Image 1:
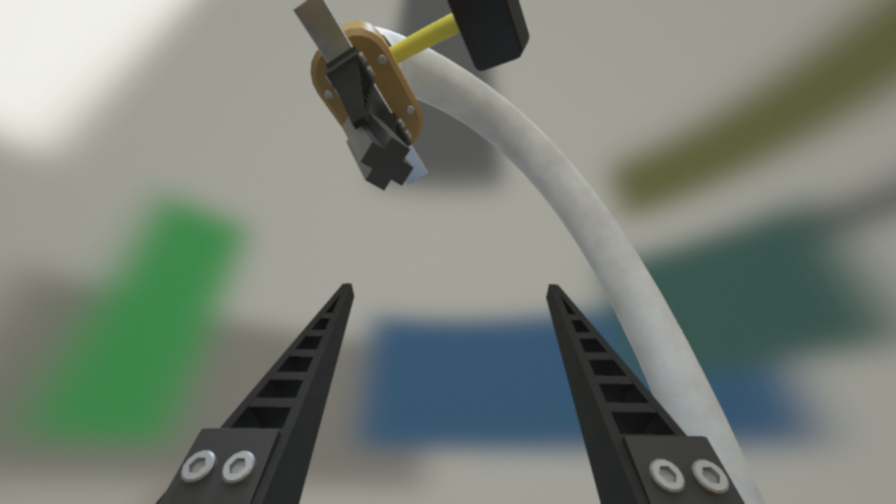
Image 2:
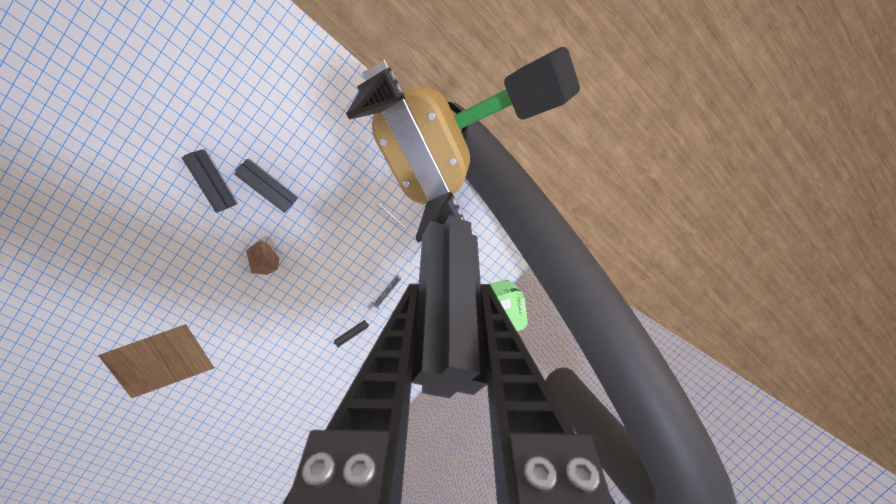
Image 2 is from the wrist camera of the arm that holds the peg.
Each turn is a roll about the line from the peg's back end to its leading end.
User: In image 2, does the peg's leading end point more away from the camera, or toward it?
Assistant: Away
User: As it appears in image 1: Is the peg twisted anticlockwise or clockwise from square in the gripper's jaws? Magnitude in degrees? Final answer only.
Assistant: Anticlockwise, 24°
